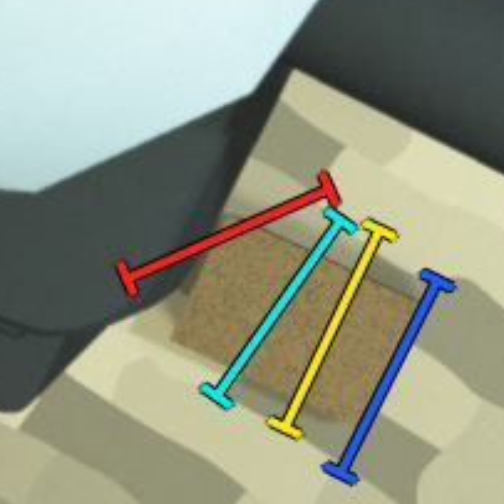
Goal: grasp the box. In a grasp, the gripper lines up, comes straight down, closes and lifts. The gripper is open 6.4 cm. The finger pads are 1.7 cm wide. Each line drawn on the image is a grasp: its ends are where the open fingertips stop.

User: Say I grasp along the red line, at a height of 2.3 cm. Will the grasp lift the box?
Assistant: No
